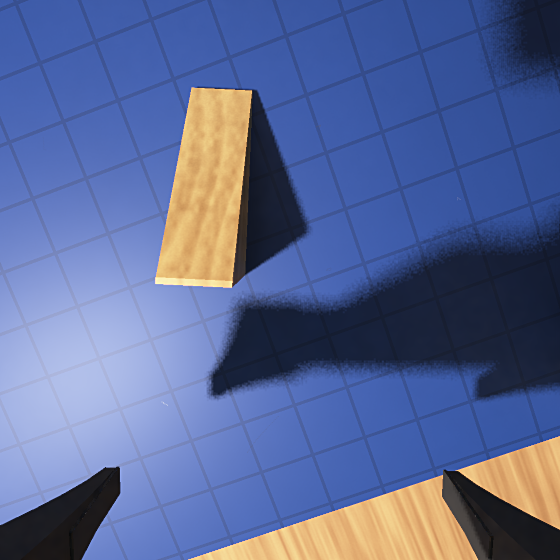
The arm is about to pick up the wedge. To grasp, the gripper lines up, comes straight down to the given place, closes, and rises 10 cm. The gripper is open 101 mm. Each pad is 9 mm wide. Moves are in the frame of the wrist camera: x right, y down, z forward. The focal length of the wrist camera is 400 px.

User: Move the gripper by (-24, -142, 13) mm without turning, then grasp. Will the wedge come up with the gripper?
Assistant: No

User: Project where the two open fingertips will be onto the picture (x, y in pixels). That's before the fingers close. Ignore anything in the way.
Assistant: (65, 51) and (357, 52)

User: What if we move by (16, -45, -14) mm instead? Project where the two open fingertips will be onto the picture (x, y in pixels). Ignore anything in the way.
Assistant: (156, 344) and (518, 347)

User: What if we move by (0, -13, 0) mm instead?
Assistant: (119, 438) and (441, 441)

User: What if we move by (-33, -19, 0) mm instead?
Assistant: (16, 420) and (338, 423)

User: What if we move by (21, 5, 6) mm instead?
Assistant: (190, 484) and (498, 487)
